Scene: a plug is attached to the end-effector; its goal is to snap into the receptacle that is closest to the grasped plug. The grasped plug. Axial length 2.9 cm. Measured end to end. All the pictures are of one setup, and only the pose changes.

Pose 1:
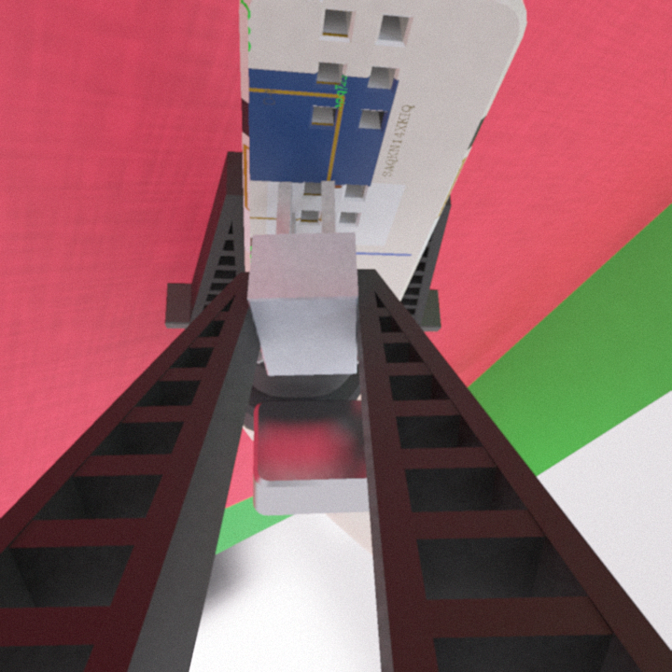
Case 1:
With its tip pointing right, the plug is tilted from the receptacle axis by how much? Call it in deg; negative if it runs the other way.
2
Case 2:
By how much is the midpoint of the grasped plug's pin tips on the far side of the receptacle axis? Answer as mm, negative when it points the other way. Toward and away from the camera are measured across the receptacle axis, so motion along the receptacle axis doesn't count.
-2.4

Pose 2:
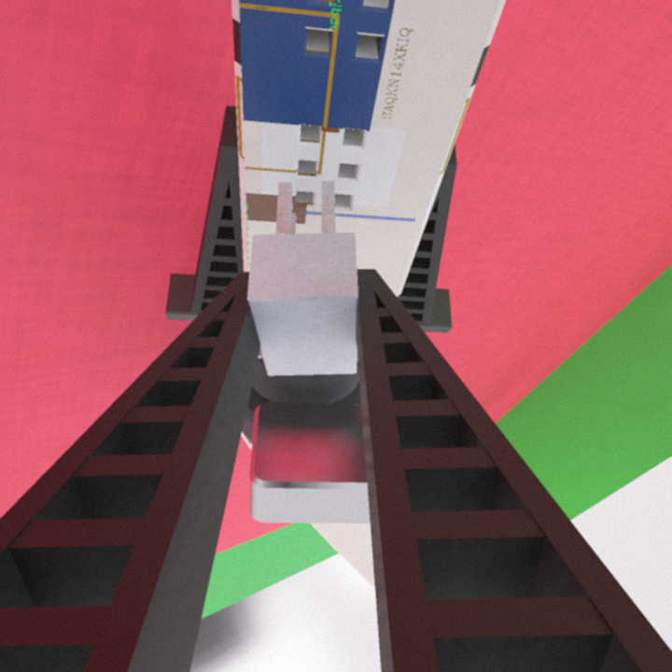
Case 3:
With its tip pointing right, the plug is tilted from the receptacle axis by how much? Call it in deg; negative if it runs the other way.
0
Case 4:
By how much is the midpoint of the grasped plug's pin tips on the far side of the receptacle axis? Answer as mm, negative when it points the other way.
6.3

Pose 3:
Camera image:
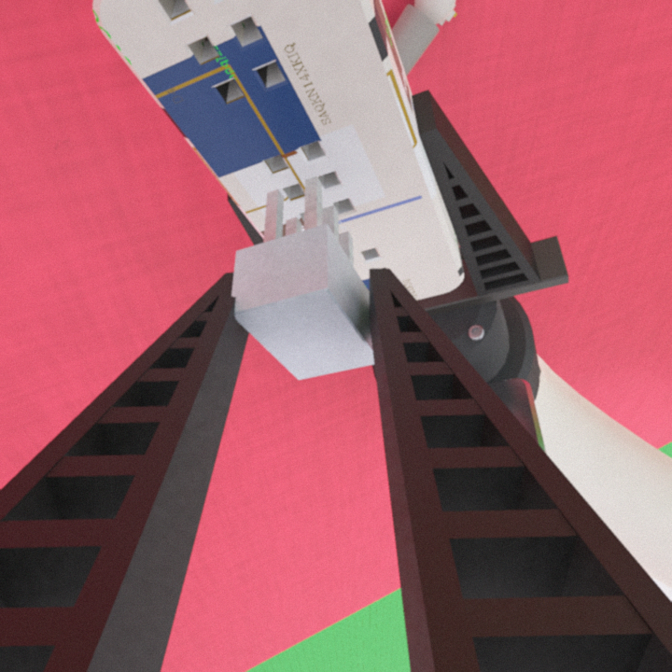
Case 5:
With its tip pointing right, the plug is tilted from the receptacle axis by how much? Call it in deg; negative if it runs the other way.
0
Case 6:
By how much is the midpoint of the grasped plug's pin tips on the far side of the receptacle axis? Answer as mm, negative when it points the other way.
0.1
